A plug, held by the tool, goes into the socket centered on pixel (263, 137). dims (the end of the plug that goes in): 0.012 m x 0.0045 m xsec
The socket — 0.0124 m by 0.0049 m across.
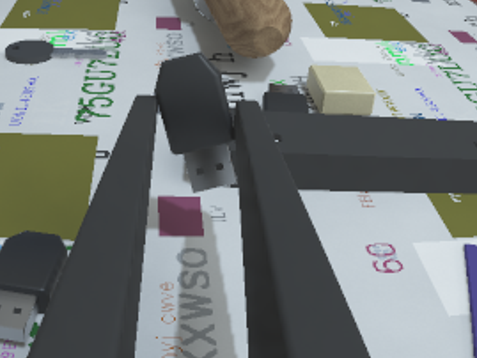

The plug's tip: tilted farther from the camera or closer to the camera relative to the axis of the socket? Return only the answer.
closer
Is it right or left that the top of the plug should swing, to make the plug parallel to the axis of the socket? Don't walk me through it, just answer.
right
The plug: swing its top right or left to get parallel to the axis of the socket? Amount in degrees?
18.7 deg right
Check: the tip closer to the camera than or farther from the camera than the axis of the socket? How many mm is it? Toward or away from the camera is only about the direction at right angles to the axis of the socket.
38.9 mm closer
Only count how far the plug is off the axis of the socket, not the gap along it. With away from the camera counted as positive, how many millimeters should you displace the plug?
38.9 mm
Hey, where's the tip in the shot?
(215, 185)
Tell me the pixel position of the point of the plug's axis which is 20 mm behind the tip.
(196, 115)
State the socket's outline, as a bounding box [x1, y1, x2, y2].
[243, 132, 283, 141]
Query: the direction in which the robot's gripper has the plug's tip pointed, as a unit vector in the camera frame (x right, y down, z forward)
[0.25, 0.94, 0.22]
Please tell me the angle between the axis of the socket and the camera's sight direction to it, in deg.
61.4
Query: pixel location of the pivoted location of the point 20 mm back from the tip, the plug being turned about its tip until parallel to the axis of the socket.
(220, 119)
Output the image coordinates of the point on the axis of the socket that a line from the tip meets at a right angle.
(265, 123)
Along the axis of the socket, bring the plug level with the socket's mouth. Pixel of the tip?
(213, 201)
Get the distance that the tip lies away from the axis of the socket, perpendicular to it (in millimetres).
40.9
